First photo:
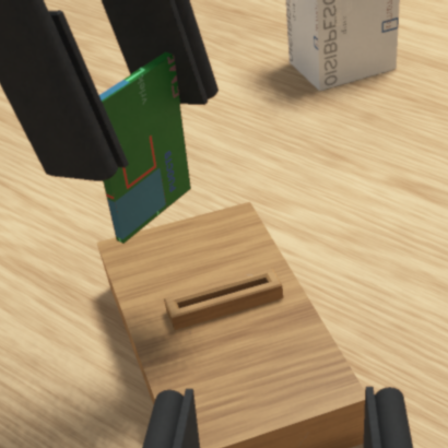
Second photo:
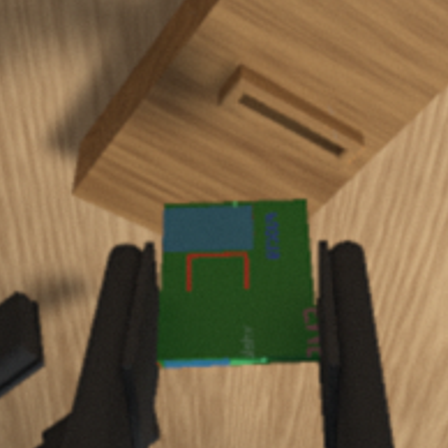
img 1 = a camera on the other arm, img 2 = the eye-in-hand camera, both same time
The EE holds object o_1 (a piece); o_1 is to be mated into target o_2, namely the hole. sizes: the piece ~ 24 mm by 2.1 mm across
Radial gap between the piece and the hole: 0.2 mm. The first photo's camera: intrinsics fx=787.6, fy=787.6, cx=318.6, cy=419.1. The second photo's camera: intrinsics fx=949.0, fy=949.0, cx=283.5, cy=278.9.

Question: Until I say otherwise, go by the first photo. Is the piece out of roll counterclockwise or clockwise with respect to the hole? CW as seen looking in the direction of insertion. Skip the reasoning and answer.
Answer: counterclockwise

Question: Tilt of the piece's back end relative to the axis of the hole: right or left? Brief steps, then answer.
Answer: Leading end at x=155, y=214
30 mm back along its center line: x=132, y=87
If it were straight, that would be at x=126, y=87
The difference has a component of 6.1 px right
At about 5.15 px/mm, that's 6.1 / 5.15 = 1.2 mm
Its back end leans asin(1.2 / 30) = 2° that way, so its leading end points left
Answer: right

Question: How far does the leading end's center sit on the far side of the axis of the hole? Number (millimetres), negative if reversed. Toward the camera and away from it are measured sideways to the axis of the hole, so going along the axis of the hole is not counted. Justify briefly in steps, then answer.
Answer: The first photo: leading end at x=155, y=214, hole at x=223, y=290
The second photo: leading end at x=235, y=204, hole at x=292, y=128
Let g be the gap along the axis, d the offset away from the first photo's camera, and s the offset to the right in the first photo
s ≈ -12.5 mm
In the first photo it looks 18.9 mm out along the axis: 0.76 g + 0.65 d + 0.03 s = 18.9
In the second photo it looks 12.2 mm out along the axis: 0.64 g - 0.51 d + 0.58 s = 12.2
Solving: g = 28.0 mm, d = -3.0 mm
Answer: -3.0
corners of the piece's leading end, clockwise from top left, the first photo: x=116, y=241, x=184, y=186, x=191, y=189, x=123, y=244
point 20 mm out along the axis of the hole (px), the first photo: x=212, y=226
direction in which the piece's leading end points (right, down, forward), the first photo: [-0.01, 0.63, 0.78]
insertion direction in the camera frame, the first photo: [0.03, 0.63, 0.77]
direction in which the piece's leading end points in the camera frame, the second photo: [-0.05, -0.78, 0.63]
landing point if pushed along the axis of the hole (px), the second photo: x=236, y=100
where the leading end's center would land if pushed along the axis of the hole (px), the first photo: x=175, y=306
